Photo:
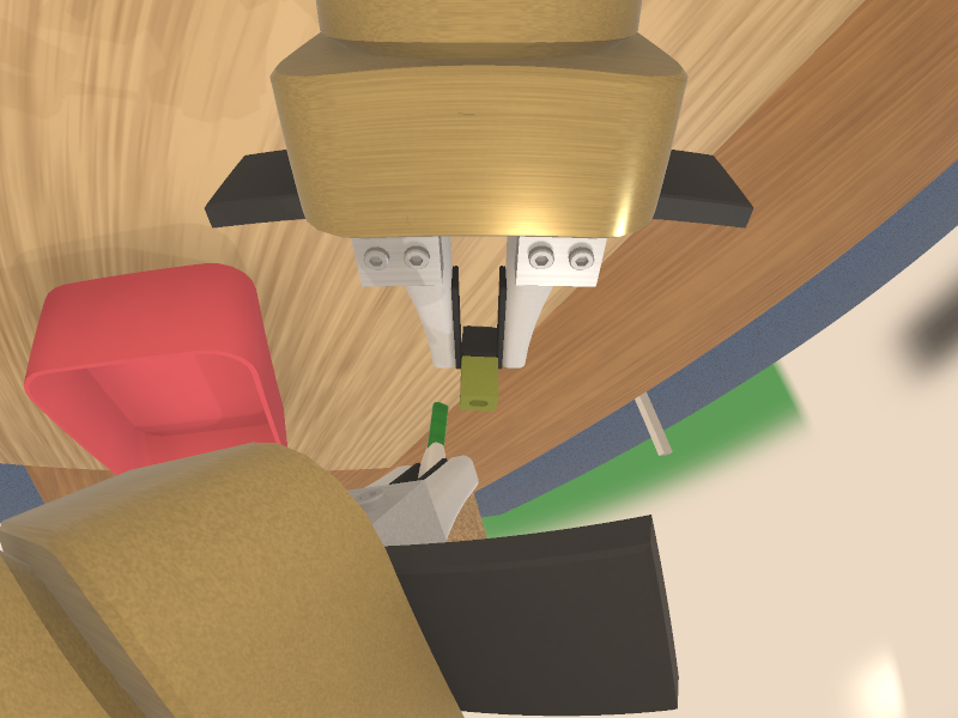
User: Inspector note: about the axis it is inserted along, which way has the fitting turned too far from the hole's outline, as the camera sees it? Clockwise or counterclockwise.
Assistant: clockwise

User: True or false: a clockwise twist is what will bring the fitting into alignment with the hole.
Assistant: False

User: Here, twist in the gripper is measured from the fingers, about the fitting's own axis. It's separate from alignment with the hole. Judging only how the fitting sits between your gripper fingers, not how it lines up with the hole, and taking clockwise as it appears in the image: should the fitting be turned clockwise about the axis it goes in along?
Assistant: Yes

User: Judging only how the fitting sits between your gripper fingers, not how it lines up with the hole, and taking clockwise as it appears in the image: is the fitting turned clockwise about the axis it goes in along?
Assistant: No

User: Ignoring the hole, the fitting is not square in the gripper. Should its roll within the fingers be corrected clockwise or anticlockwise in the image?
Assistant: Clockwise

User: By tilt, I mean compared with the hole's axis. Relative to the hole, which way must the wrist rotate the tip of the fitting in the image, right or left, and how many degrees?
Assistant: Left, 3 degrees

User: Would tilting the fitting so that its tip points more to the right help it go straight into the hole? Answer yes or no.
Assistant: no

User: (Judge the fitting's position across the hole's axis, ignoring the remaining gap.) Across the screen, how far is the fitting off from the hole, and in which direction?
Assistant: 10 mm to the left

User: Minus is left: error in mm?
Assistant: -10 mm

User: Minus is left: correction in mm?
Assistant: 10 mm
